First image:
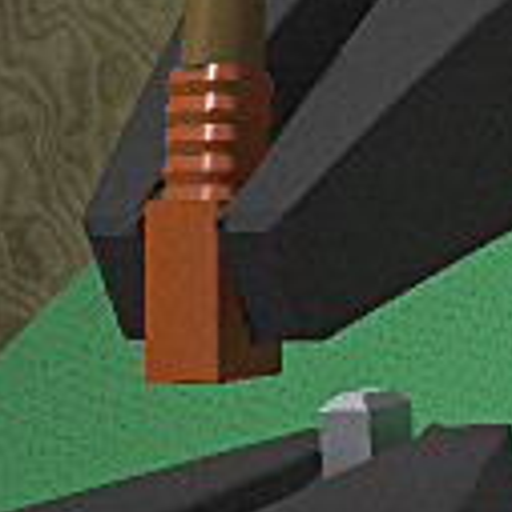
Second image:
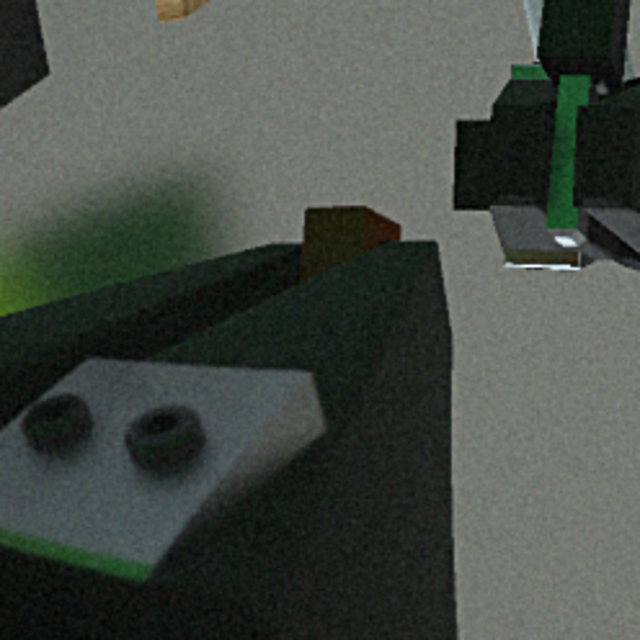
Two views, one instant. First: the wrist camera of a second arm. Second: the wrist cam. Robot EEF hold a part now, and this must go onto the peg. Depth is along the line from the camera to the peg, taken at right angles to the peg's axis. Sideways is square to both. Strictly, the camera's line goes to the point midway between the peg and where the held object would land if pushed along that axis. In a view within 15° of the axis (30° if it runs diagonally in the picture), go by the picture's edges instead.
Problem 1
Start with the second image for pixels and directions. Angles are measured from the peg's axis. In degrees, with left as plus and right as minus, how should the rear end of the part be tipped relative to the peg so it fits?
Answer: +3°
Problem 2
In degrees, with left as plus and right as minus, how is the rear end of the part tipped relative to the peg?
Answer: -3°
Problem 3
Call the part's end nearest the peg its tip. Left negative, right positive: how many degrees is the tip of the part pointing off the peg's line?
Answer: -3°
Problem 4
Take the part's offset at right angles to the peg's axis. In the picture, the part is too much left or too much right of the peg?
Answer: Too much left
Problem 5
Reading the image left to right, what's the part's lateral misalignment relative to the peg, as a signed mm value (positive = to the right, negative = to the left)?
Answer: -30.0 mm
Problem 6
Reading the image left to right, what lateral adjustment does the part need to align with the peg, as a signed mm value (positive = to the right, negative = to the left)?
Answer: +30.0 mm
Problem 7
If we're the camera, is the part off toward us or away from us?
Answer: toward us
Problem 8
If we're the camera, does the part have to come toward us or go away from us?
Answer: away from us
